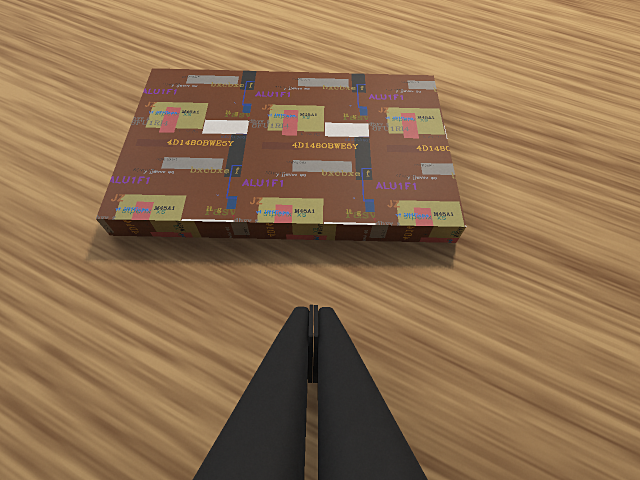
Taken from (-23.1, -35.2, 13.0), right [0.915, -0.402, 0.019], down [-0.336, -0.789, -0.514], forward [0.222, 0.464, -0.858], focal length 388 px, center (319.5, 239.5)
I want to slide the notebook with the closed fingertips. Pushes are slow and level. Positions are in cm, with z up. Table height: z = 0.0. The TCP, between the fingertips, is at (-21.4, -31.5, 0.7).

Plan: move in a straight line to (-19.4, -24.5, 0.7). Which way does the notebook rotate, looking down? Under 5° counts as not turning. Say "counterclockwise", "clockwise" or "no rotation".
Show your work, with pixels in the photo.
The push goes from (313, 325) to (291, 159).
In the photo, it goes mostly up.
The center of mass is at (289, 146).
The push's line passes through the center of mass.
Pushing up, through the center of mass, slides it with almost no turn.
Answer: no rotation
